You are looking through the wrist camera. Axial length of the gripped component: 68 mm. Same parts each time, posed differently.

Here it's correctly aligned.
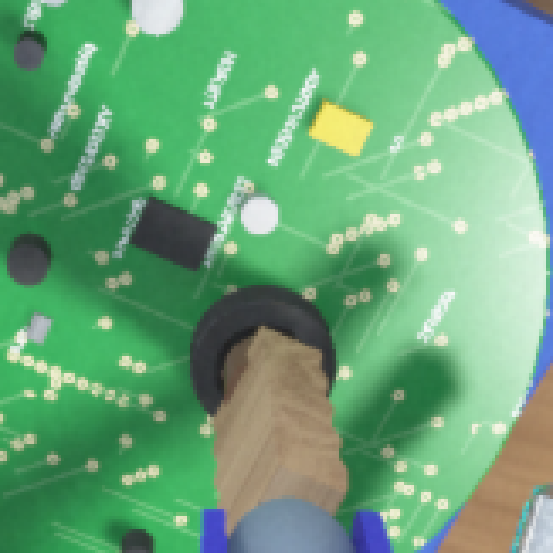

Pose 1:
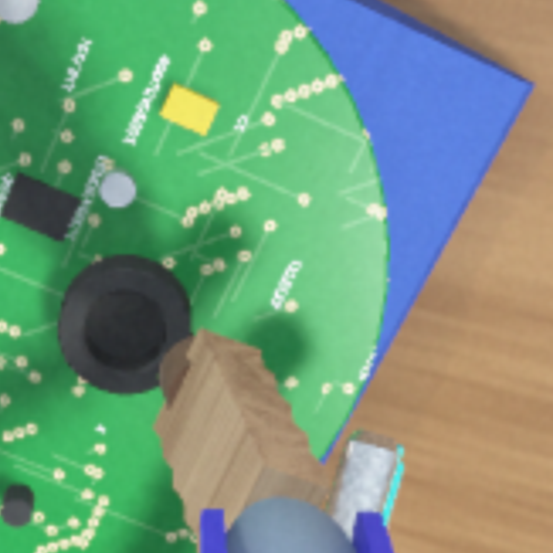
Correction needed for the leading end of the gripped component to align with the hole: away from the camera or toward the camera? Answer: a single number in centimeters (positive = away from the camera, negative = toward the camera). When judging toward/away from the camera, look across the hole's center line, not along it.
0.2
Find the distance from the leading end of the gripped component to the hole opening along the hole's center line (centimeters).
2.1 cm

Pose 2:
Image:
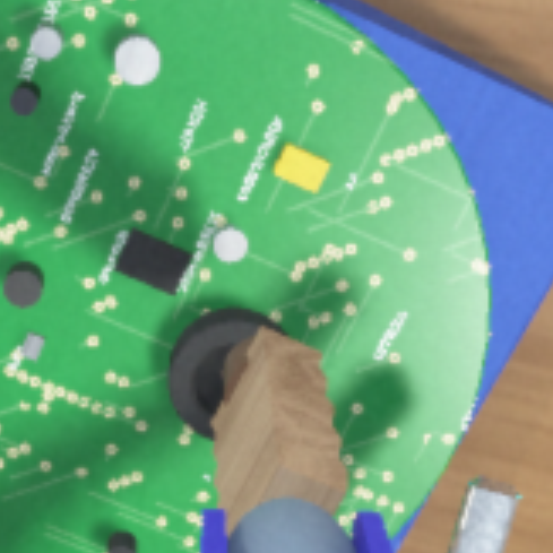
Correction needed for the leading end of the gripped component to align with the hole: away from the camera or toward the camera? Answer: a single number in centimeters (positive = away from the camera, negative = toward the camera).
1.0
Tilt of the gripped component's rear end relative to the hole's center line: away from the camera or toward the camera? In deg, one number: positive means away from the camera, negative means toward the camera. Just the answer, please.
2.1
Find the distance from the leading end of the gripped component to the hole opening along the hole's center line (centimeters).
2.3 cm

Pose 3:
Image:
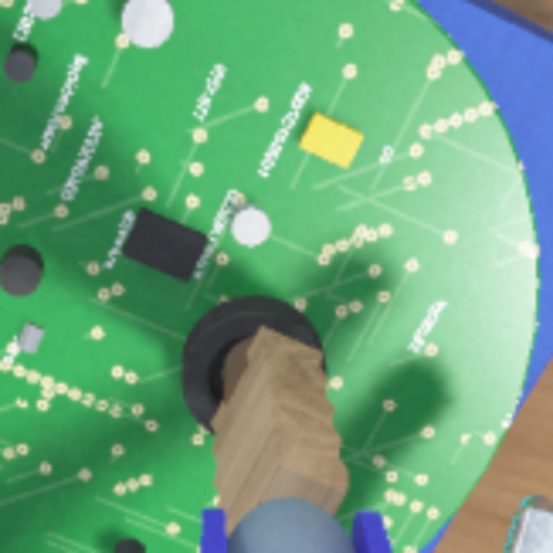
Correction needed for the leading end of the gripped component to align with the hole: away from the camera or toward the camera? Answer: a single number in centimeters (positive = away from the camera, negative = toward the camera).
0.1
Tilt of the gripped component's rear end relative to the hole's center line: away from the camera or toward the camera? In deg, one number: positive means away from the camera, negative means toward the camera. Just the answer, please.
0.0
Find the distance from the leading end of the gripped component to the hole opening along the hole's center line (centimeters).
0.0 cm

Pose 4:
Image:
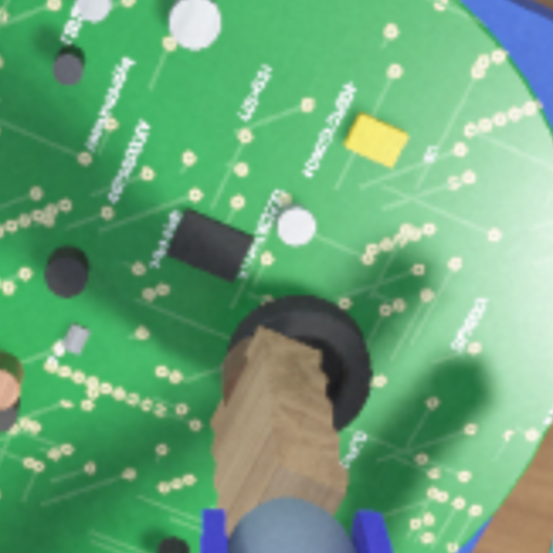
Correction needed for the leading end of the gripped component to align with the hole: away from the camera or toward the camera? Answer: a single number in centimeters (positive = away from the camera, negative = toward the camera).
0.3
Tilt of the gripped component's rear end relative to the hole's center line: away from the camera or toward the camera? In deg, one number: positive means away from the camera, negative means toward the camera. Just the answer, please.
0.0
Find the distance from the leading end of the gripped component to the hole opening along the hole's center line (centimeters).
0.2 cm

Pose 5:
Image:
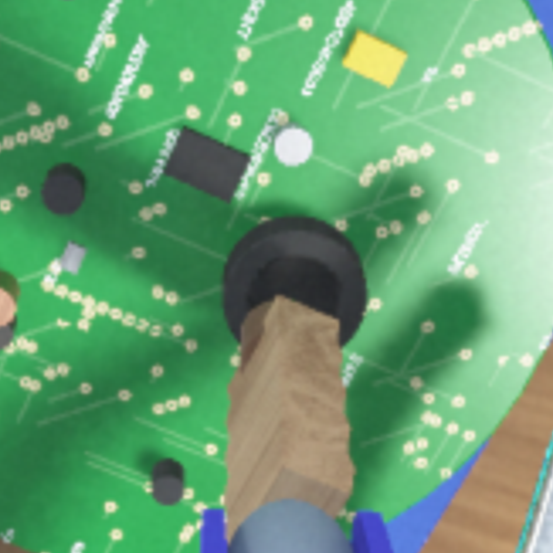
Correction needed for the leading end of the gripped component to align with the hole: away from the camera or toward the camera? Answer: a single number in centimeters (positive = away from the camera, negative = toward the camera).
-0.2
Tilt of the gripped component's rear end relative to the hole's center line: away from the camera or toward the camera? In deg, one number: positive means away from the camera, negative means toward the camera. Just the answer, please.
4.3
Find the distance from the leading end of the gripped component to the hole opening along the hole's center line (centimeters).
0.8 cm

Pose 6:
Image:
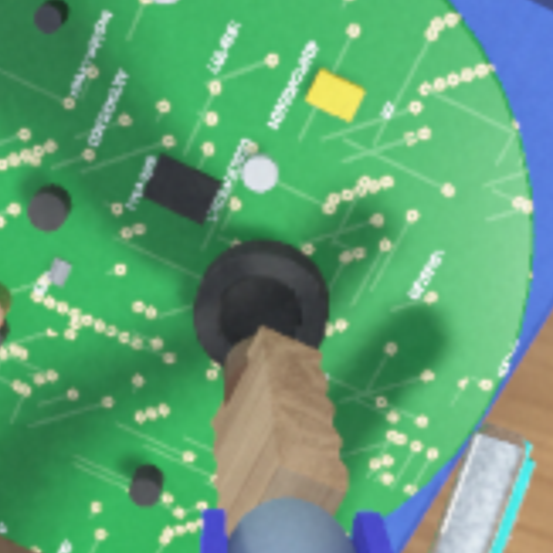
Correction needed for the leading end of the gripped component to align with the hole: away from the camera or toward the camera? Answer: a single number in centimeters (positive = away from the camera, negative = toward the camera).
0.0
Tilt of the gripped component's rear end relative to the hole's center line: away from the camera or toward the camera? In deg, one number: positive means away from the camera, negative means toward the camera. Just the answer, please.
-1.0
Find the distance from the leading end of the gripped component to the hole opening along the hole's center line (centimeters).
2.1 cm
